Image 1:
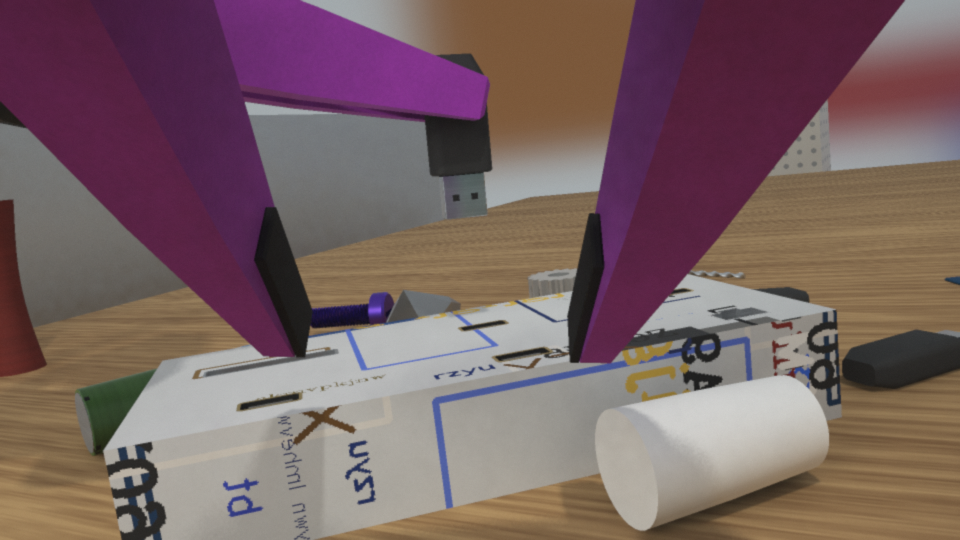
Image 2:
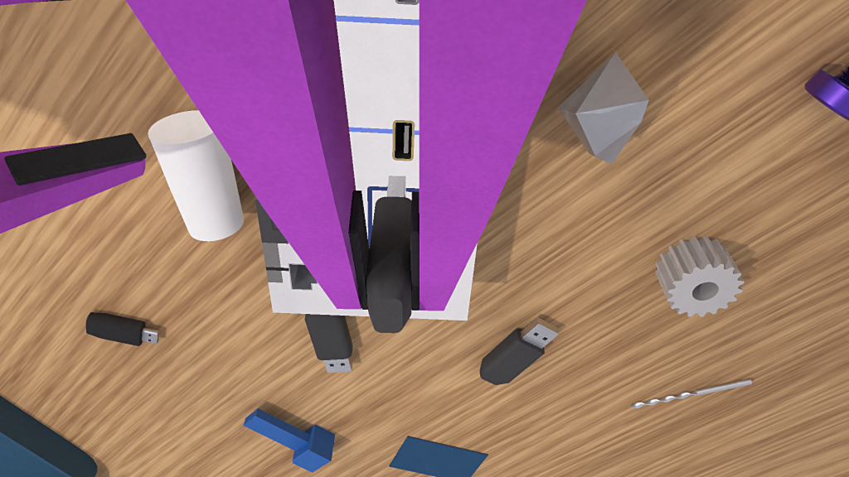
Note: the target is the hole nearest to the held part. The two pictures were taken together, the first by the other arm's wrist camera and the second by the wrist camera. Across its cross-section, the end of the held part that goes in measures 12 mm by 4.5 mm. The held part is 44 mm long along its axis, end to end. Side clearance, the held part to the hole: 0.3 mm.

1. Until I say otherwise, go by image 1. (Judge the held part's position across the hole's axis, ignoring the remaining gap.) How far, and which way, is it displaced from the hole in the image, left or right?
1.4 mm left
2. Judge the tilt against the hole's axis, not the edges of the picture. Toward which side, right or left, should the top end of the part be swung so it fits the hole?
left
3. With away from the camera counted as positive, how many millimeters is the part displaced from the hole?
-0.6 mm
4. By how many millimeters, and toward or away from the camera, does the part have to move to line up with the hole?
0.6 mm away from the camera.
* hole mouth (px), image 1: [483, 325]
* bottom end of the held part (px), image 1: [465, 217]
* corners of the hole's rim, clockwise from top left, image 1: [459, 327], [501, 320], [507, 323], [464, 331]
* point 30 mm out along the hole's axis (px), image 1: [470, 221]
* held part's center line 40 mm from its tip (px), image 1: [452, 70]
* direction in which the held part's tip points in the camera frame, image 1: [0.09, 0.99, 0.14]
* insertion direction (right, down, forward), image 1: [0.12, 0.98, 0.15]
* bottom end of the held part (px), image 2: [397, 193]
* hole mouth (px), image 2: [403, 140]
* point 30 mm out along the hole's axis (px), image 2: [398, 195]
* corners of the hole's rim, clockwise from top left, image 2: [395, 122], [412, 122], [411, 159], [394, 158]
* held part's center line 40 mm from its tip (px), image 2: [388, 303]
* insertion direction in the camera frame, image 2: [0.01, -0.62, 0.78]
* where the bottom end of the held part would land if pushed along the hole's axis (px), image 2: [402, 136]
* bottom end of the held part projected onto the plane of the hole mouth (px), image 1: [478, 326]
